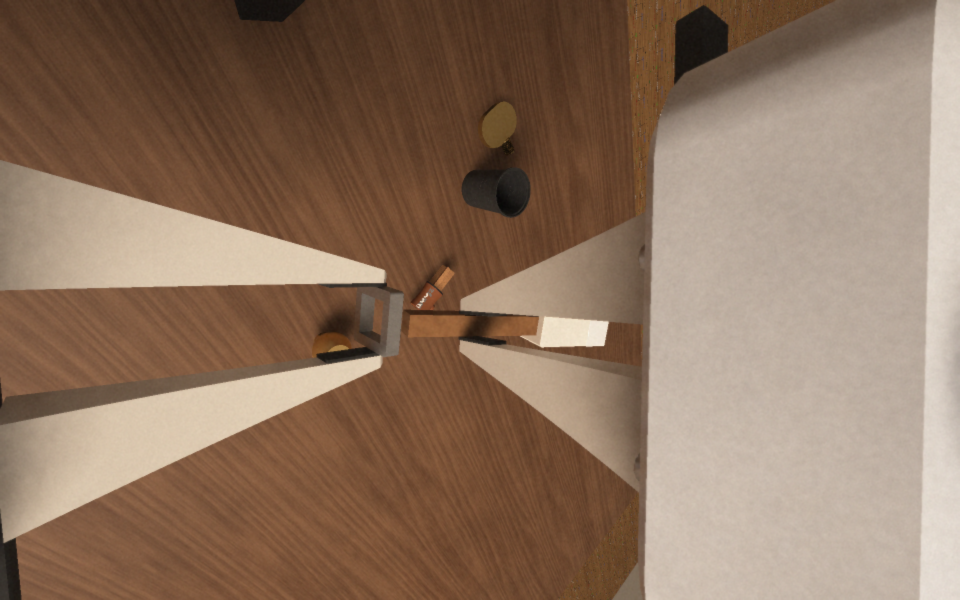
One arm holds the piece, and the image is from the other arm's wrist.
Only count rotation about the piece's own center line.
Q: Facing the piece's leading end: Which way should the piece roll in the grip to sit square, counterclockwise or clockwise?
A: Clockwise
